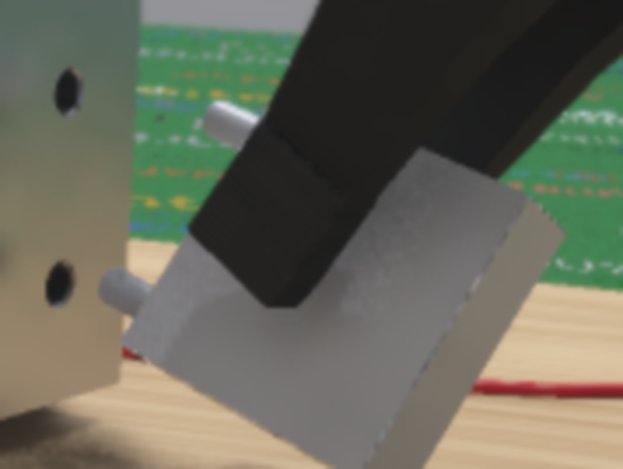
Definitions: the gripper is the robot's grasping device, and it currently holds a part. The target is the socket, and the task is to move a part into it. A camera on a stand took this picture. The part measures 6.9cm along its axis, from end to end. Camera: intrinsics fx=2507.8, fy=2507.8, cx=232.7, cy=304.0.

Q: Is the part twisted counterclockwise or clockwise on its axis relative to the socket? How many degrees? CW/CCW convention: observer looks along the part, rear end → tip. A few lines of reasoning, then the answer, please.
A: Across its tip, its midline runs from (101, 300) to (224, 102)
Matched to the socket, that would run from (143, 310) to (183, 88)
So it's rolled about 30° clockwise
=> clockwise, 30 degrees
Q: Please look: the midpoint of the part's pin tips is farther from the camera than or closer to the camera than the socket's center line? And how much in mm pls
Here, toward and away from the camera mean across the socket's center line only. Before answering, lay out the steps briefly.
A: Tip at (163, 200), socket at (64, 189)
Gap along the axis ≈ 16.2 mm
Pushed straight in, it lands at (83, 186)
Its miss has a component of 17.6 px farther from the camera
Scale that way ≈ 3.47 px/mm
Offset = 17.6 / 3.47 = 5.1 mm
=> farther, 5.1 mm
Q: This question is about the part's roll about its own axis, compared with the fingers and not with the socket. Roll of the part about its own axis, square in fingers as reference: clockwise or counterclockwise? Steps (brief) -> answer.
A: Across its tip, its midline runs from (101, 300) to (224, 102)
Square in the fingers, that would run from (129, 310) to (196, 89)
So it's rolled about 21° clockwise
=> clockwise
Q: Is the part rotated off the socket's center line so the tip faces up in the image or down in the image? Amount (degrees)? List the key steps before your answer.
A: Tip at (163, 200)
50 mm back along its center line: (373, 307)
If it were straight, that would be at (430, 249)
The difference has a component of 67.3 px down in the image
At about 6.57 px/mm, that's 67.3 / 6.57 = 10.2 mm
Its rear end leans asin(10.2 / 50) = 12° that way, so its tip points up in the image
=> up, 12 degrees
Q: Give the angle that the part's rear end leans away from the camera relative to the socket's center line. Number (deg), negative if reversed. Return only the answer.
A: -13
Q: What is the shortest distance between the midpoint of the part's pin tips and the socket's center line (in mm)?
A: 5.2 mm
